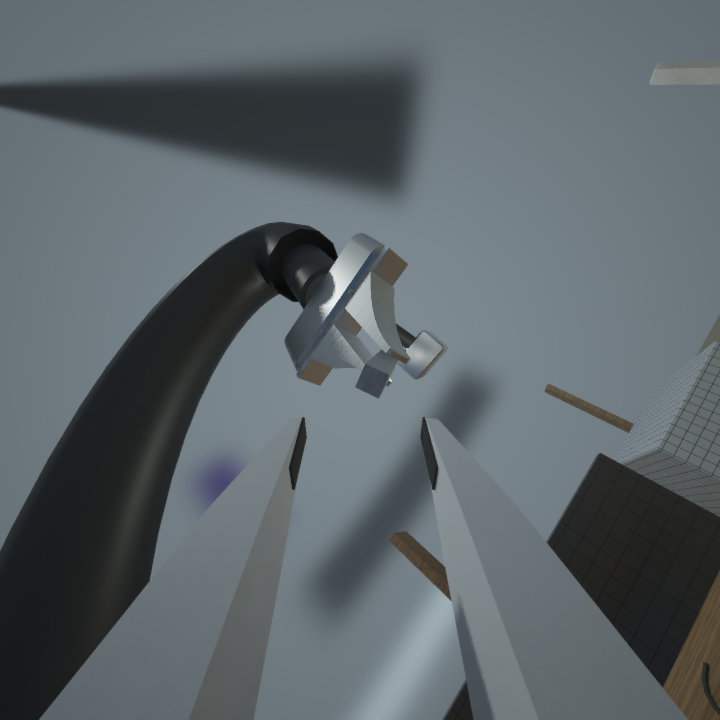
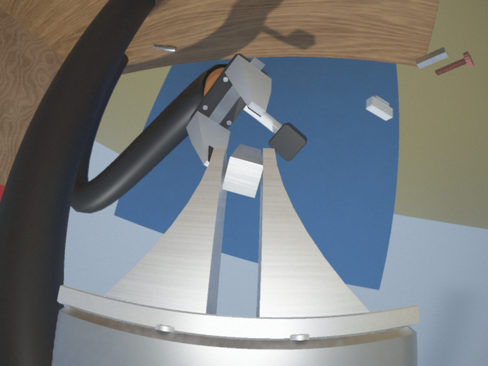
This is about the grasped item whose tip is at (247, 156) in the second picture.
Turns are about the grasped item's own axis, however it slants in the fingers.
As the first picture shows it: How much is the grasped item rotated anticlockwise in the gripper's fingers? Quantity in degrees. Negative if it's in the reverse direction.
13
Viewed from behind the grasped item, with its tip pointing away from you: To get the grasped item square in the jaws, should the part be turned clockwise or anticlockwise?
Anticlockwise
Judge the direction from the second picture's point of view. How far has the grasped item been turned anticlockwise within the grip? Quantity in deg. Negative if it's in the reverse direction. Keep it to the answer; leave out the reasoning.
-13
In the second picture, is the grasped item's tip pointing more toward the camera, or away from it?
Away
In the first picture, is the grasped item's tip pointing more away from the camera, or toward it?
Toward
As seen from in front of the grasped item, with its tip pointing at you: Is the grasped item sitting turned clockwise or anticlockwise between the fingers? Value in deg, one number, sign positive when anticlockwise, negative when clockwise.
13
